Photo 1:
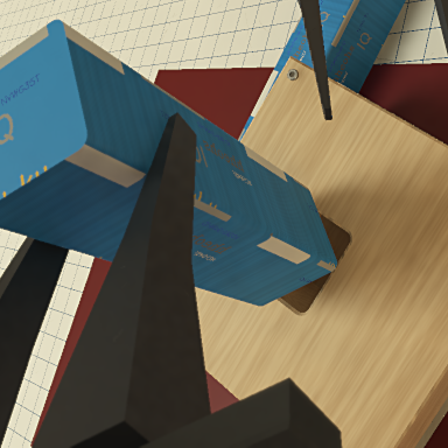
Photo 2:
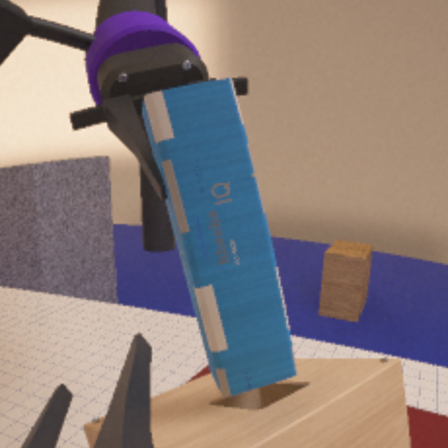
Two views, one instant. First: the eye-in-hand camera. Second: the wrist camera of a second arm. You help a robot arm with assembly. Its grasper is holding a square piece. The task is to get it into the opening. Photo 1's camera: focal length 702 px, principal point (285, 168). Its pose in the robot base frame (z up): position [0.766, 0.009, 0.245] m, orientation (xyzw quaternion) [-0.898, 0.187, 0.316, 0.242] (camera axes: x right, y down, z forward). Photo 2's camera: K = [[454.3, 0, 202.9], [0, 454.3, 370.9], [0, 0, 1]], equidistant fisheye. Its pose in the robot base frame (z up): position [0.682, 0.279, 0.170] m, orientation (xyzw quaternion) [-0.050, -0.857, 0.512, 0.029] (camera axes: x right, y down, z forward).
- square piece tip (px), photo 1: (282, 245)
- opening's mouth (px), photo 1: (291, 250)
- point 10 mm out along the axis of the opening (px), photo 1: (279, 249)
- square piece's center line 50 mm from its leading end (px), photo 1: (198, 205)
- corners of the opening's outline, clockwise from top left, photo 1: (280, 187), (352, 236), (303, 316), (234, 263)
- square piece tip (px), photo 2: (251, 372)
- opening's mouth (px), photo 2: (259, 393)
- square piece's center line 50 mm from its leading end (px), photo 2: (224, 256)
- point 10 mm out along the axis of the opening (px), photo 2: (254, 371)
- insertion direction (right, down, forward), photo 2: [0.23, 0.95, 0.20]
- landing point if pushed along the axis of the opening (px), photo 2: (256, 394)
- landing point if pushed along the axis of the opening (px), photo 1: (294, 246)
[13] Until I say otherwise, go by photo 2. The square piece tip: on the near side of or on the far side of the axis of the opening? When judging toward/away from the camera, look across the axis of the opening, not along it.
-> near side
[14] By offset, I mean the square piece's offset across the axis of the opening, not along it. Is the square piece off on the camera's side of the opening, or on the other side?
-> the camera's side
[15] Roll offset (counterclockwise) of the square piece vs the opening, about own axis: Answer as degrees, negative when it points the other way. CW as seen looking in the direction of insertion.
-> -31
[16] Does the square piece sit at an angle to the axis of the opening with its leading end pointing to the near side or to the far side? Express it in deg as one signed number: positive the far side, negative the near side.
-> +10
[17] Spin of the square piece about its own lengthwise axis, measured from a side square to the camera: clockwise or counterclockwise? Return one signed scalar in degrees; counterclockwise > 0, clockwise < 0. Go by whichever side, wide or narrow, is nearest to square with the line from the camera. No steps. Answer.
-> +10
